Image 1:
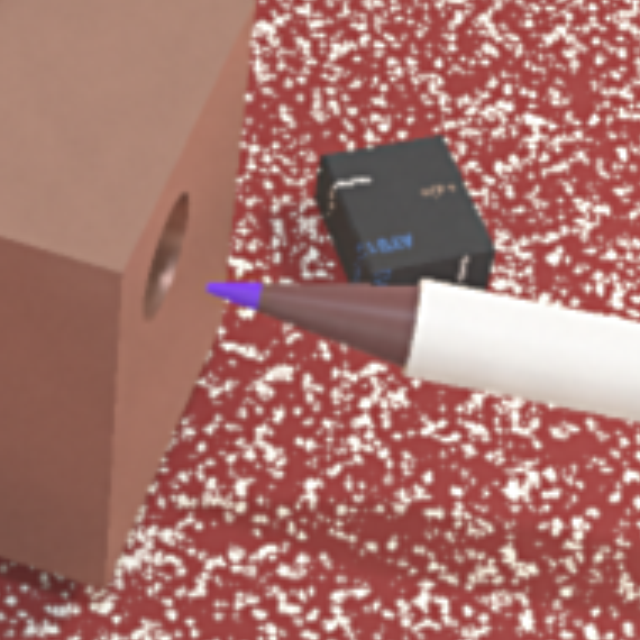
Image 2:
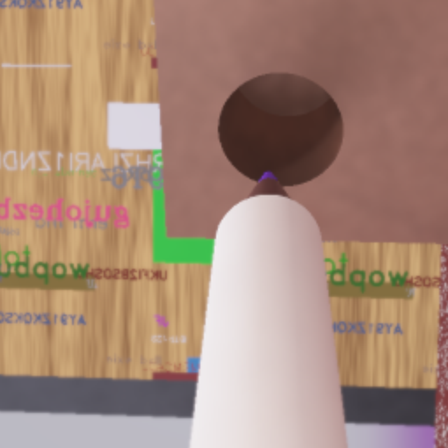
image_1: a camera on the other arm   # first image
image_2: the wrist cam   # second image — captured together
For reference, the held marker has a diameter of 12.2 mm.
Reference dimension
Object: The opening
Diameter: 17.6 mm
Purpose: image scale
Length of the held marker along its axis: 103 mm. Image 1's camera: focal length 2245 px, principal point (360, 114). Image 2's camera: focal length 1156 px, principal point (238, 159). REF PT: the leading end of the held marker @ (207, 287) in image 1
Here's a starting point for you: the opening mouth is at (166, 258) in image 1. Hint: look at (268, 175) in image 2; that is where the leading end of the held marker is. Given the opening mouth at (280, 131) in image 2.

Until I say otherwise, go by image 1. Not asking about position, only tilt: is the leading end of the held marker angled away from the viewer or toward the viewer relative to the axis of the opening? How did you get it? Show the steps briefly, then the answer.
If it were straight, the held marker would be seen about 81° from end-on
It's seen about 89° from end-on
Its back end leans 89 - 81 = 8° away from the viewer, so its leading end points toward the viewer
=> Toward
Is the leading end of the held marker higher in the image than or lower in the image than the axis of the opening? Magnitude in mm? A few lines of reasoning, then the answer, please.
Leading end at (207, 287), opening at (166, 258)
Gap along the axis ≈ 6.7 mm
Pushed straight in, it lands at (157, 271)
Its miss has a component of 15.9 px toward the bottom of the picture
Scale that way ≈ 7.93 px/mm
Offset = 15.9 / 7.93 = 2.0 mm
=> 2.0 mm lower
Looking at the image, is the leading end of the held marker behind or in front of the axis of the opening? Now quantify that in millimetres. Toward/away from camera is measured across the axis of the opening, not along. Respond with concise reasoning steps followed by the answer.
Image 1: leading end at (207, 287), opening at (166, 258)
Image 2: leading end at (268, 175), opening at (280, 131)
Let g be the gap along the axis, d the offset away from image 1's camera, and s the offset downward in image 1
s ≈ 2.0 mm
In image 1 it looks 6.0 mm out along the axis: 0.98 g + 0.18 d = 6.0
In image 2 it looks -1.0 mm across the axis (right is positive): 0.72 d + 0.69 s = -1.0
Solving: g = 6.7 mm, d = -3.3 mm
=> 3.3 mm in front
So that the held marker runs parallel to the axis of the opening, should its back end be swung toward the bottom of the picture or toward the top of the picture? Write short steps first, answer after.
Leading end at (207, 287)
50 mm back along its center line: (596, 364)
If it were straight, that would be at (592, 402)
The difference has a component of 38.5 px toward the top of the picture
At about 8.05 px/mm, that's 38.5 / 8.05 = 4.8 mm
Its back end leans asin(4.8 / 50) = 6° that way, so its leading end points toward the bottom of the picture
=> Down
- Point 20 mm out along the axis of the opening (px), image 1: (315, 302)
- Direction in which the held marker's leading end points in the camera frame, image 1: [-0.98, -0.20, -0.04]
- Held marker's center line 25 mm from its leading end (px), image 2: (268, 241)
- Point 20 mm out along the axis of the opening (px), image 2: (273, 198)
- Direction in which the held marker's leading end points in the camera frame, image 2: [0.02, -0.29, 0.96]
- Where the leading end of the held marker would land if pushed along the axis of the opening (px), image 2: (270, 154)
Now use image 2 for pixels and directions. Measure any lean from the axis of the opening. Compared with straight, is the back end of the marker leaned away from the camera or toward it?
Toward the camera
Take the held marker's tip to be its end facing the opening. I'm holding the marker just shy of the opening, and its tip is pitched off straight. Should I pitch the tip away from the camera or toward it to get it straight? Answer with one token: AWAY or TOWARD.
TOWARD
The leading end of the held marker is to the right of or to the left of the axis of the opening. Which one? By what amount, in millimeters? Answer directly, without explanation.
1.0 mm left
